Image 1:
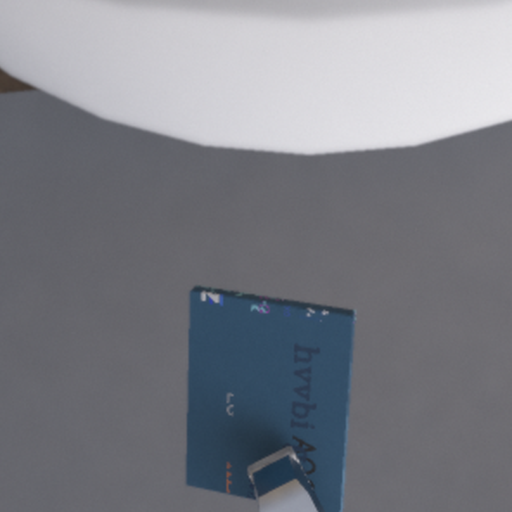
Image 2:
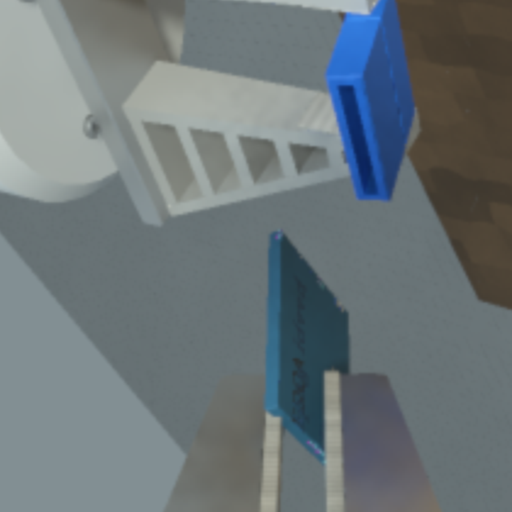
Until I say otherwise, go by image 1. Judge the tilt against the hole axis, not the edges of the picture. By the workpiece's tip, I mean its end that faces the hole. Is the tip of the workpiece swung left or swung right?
It's swung right.
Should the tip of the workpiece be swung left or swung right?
It should be swung left.
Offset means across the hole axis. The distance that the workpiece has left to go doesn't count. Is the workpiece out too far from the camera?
No
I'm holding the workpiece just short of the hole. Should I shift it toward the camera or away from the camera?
I should shift it away from the camera.
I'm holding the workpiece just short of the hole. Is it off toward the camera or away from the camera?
It's off toward the camera.
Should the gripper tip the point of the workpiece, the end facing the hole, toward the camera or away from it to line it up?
Away from it
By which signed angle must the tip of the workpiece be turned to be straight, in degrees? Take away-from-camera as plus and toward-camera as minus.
+14°
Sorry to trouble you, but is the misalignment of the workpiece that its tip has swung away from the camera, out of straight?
No
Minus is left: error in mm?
-5.5 mm
